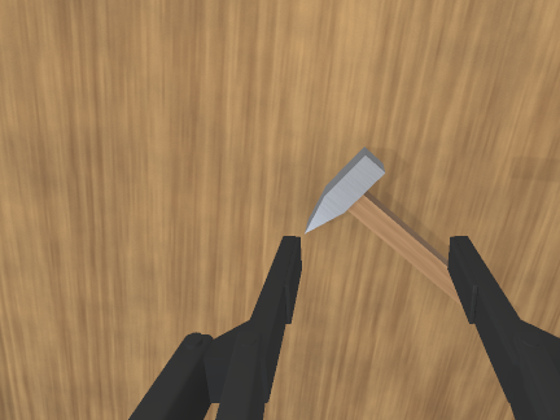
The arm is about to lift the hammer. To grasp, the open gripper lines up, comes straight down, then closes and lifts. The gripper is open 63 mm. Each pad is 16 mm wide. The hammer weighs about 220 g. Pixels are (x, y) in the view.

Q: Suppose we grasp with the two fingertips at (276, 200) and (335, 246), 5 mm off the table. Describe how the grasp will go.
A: It's held firmly, and lifts cleanly.
